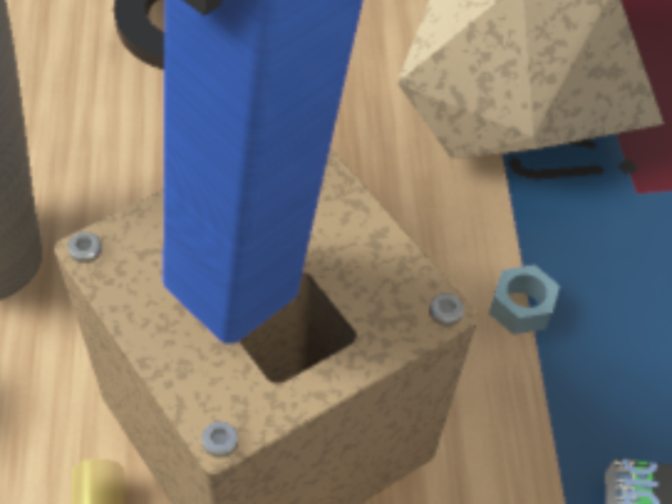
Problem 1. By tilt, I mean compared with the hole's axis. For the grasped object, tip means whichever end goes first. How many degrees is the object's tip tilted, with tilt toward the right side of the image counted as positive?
-6°

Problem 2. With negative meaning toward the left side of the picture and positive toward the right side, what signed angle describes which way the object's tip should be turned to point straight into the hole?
+6°

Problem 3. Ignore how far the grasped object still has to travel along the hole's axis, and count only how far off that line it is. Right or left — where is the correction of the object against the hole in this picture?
Right

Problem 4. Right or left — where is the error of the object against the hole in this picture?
Left

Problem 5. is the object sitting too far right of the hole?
no

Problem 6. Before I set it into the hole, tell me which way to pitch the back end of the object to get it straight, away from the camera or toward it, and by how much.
Away from the camera by 2°

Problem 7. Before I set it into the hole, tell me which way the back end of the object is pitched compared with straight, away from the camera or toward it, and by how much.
Toward the camera by 2°

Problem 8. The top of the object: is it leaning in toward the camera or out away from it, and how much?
In toward the camera, 2 degrees

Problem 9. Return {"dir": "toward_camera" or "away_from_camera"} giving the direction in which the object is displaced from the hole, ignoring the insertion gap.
{"dir": "away_from_camera"}

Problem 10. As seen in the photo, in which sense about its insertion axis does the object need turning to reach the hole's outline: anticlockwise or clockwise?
clockwise

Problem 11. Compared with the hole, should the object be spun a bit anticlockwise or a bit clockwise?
clockwise

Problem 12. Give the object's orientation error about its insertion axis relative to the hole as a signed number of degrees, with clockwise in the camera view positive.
-11°
